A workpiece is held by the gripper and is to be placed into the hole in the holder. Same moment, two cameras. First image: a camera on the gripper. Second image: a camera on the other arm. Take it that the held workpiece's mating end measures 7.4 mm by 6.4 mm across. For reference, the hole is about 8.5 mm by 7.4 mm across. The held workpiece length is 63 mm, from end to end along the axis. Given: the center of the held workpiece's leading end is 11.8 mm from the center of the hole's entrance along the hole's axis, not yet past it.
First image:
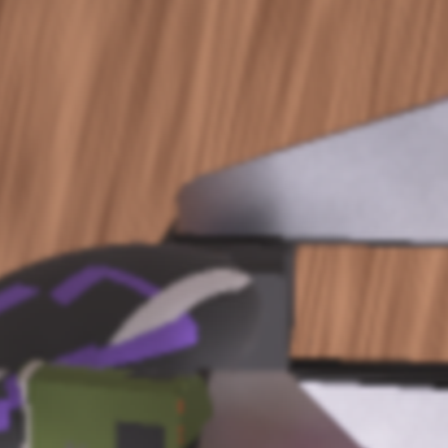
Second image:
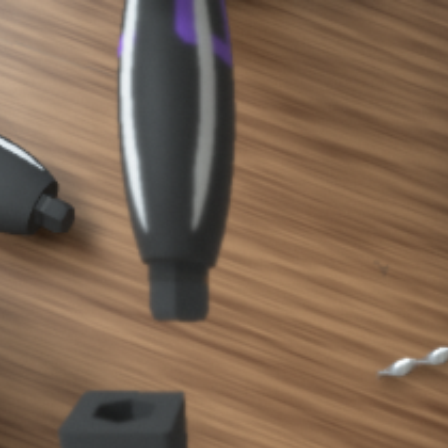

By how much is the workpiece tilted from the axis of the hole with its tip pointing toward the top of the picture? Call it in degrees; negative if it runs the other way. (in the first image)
-1

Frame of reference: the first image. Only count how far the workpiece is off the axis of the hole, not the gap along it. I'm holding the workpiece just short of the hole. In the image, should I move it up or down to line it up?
down

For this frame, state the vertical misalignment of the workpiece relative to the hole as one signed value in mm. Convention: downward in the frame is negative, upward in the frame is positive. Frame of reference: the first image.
+7.9 mm

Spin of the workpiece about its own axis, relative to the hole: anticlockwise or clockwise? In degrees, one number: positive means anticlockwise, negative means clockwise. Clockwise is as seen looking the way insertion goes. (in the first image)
0

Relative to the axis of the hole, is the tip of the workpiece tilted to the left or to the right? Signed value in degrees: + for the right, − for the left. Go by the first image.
17

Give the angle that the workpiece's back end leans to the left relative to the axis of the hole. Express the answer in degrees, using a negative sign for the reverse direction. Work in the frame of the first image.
17
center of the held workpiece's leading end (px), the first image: (213, 284)
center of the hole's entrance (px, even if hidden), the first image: (208, 339)
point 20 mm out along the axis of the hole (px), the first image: (188, 393)
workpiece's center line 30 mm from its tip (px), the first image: (57, 355)
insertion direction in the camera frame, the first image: [0.03, -0.24, 0.97]
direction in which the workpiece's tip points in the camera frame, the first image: [0.33, -0.21, 0.92]
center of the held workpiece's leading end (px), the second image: (179, 320)
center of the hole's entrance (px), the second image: (124, 410)
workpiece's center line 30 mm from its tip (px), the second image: (177, 40)
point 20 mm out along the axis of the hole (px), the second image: (107, 245)
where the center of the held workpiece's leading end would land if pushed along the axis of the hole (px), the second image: (186, 415)
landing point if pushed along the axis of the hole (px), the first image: (224, 260)

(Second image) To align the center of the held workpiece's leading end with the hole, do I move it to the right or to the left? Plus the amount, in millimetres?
left, 7.5 mm

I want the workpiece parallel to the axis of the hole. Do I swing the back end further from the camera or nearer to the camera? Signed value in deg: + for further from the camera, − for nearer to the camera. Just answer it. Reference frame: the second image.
-17

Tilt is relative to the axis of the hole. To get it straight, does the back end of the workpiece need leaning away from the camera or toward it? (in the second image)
Toward the camera
